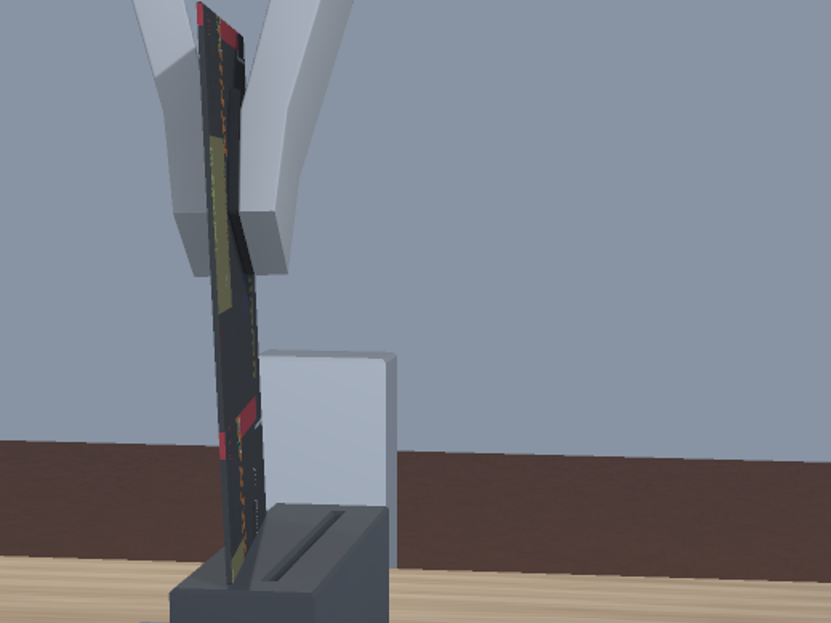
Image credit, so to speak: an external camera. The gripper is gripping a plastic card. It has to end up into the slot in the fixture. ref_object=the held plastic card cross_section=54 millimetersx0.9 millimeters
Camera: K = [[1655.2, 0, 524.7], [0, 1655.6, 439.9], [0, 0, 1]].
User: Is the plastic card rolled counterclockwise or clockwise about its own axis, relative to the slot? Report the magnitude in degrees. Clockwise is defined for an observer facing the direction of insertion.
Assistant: counterclockwise, 8°
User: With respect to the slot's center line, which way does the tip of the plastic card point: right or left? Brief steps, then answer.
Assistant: Tip at [248, 547]
50 mm back along its center line: [233, 247]
If it were straight, that would be at [244, 247]
The difference has a component of 11.3 px left
At about 6.22 px/mm, that's 11.3 / 6.22 = 1.8 mm
Its upper end leans asin(1.8 / 50) = 2° that way, so its tip points right
So: right
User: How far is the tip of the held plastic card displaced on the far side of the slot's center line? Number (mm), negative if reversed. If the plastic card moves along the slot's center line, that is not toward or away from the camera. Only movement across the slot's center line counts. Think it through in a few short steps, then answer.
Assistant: Tip at [248, 547], slot at [307, 542]
Gap along the axis ≈ 0.3 mm
Pushed straight in, it lands at [248, 549]
Its miss has a component of 5.6 px towards the camera
Scale that way ≈ 1.28 px/mm
Offset = 5.6 / 1.28 = 4.4 mm
So: -4.4
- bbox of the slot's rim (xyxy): [266, 512, 340, 578]
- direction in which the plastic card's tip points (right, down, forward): [0.02, 0.99, 0.15]
